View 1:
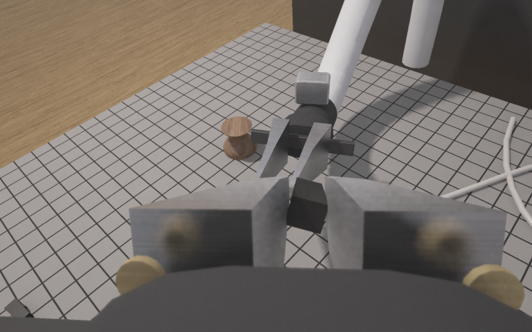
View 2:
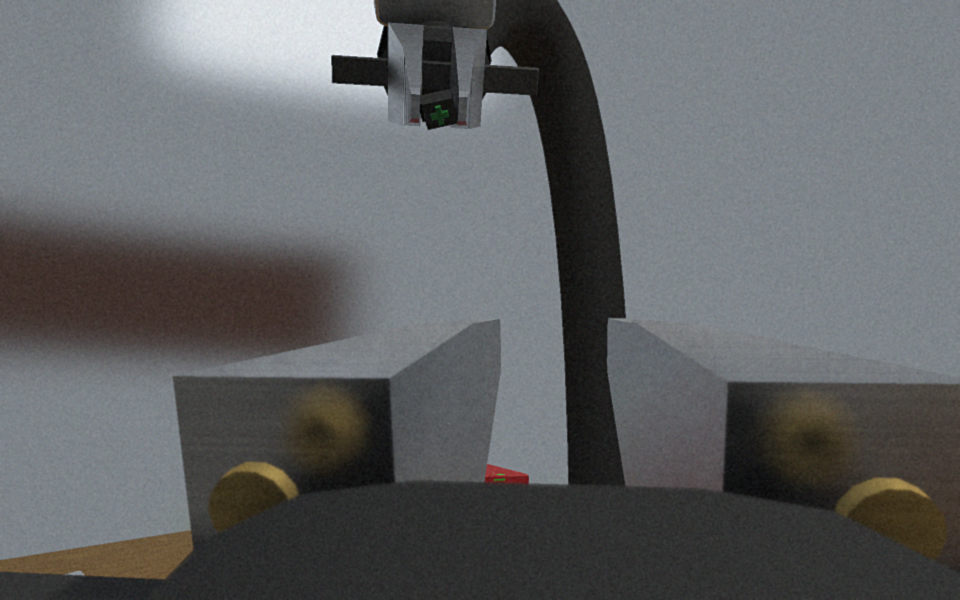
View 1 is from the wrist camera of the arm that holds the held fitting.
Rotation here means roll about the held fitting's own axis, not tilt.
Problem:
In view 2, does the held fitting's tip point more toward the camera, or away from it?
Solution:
toward

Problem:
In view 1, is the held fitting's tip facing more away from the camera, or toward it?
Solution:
away

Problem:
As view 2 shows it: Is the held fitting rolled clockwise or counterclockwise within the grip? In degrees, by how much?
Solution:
counterclockwise, 15.3°
